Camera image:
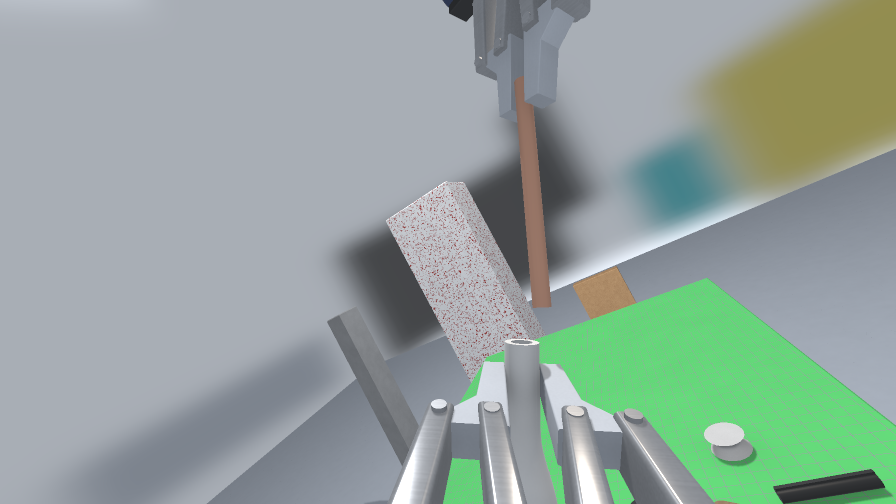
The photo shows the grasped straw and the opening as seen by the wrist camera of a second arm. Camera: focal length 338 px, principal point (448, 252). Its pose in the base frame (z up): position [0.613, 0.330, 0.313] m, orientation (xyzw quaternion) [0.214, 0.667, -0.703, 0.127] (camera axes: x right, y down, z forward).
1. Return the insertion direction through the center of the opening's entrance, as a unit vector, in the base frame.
[0.48, 0.00, -0.88]

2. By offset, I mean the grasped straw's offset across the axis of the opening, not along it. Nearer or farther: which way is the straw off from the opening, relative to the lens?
Farther

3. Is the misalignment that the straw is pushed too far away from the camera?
Yes

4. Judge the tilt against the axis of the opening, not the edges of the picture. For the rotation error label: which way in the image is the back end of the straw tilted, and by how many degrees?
Left, 4°

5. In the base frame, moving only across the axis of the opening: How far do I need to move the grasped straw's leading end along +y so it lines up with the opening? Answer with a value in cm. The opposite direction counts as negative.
+0.57

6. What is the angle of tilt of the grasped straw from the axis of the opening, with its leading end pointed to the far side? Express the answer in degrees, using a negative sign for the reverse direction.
-4

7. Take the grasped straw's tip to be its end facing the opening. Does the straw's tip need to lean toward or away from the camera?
It needs to lean away from the camera.

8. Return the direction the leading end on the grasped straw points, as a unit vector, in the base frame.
[0.44, 0.09, -0.89]

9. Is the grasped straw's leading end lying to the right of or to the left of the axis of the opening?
Right

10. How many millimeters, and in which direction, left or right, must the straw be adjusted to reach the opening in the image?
7.7 mm, left
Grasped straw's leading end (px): (541, 307)
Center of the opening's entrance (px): (521, 341)
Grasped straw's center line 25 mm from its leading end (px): (536, 245)
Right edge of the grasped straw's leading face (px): (551, 307)
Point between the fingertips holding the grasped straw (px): (526, 109)
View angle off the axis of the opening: 80°
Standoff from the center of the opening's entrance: 1.22 cm
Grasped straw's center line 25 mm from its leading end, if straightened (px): (540, 244)
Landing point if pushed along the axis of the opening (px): (542, 338)
